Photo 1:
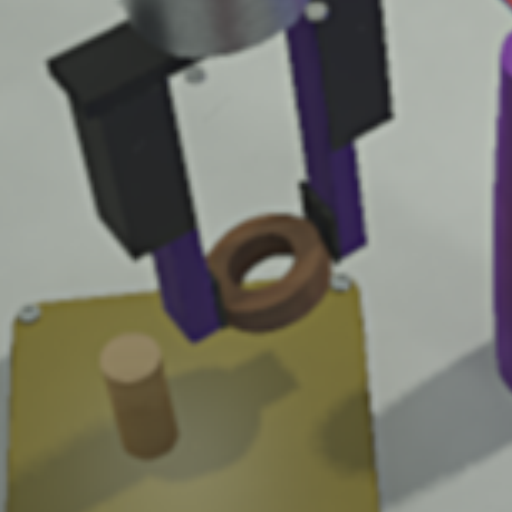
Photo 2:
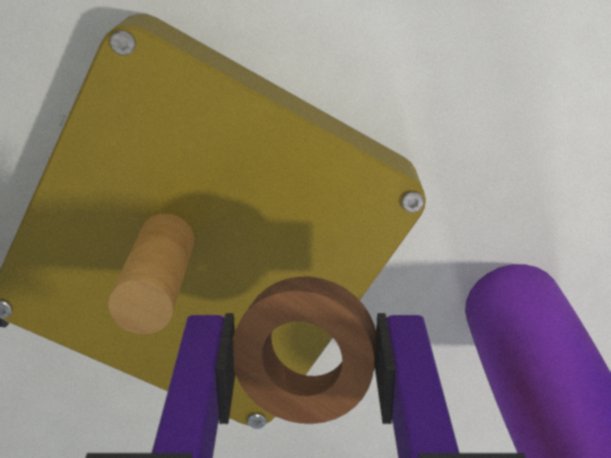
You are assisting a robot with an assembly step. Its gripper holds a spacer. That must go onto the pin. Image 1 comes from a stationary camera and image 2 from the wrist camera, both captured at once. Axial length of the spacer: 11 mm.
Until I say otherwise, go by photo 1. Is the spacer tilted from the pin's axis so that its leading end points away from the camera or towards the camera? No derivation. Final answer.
Towards
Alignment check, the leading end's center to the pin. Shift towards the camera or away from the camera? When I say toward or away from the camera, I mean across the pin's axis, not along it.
Towards
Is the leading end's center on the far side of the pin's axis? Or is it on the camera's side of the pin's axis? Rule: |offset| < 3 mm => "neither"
Far side
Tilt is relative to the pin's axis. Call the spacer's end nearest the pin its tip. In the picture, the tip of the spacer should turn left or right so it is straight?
left
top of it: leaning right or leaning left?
left
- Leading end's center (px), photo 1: (273, 284)
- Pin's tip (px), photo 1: (130, 357)
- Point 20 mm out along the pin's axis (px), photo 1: (119, 313)
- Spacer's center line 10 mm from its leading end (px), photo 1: (261, 262)
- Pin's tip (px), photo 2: (140, 307)
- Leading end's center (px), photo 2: (309, 340)
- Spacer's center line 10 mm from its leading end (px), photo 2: (302, 358)
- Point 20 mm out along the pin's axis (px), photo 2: (122, 355)
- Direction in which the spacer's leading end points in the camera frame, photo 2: [0.18, -0.27, 0.95]
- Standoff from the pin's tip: 0.53 cm
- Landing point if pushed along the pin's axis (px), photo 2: (309, 328)
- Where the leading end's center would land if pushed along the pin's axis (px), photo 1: (275, 296)
